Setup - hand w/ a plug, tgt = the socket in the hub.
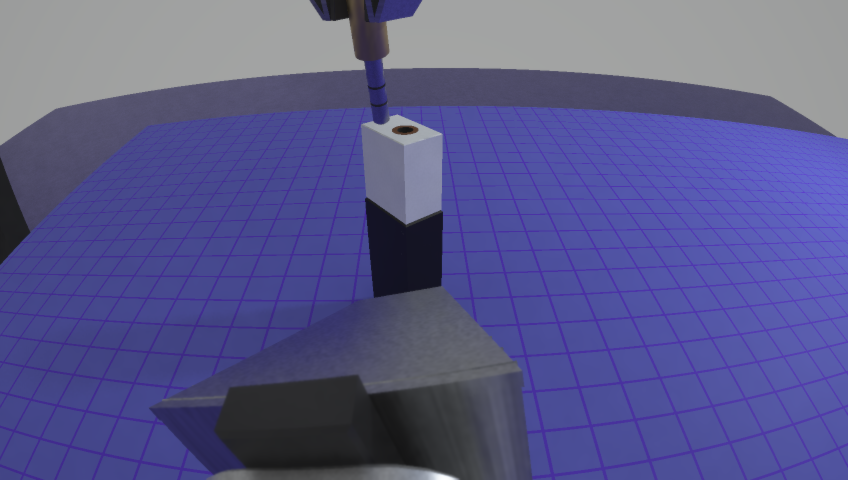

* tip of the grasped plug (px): (381, 121)
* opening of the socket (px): (405, 129)
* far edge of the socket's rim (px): (404, 127)
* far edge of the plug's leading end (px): (381, 117)
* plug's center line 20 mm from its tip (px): (375, 77)
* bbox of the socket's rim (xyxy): [396, 127, 413, 132]
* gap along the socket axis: 6.8 mm
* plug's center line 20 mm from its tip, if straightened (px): (379, 70)
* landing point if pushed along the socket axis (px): (382, 137)

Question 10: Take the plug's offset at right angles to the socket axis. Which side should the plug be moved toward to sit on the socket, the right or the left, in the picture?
right

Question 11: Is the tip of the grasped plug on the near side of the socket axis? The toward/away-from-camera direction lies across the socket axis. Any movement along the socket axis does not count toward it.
yes

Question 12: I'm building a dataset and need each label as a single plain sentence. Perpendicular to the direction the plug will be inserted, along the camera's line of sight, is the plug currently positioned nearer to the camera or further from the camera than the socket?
It is positioned nearer to the camera.

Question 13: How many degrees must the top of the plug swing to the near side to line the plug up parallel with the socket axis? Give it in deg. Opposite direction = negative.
-17

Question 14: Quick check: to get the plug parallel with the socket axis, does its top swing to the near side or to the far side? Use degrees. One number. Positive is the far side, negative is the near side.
17

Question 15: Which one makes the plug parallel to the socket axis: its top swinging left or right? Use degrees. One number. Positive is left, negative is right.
-4

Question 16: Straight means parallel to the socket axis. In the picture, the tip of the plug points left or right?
right
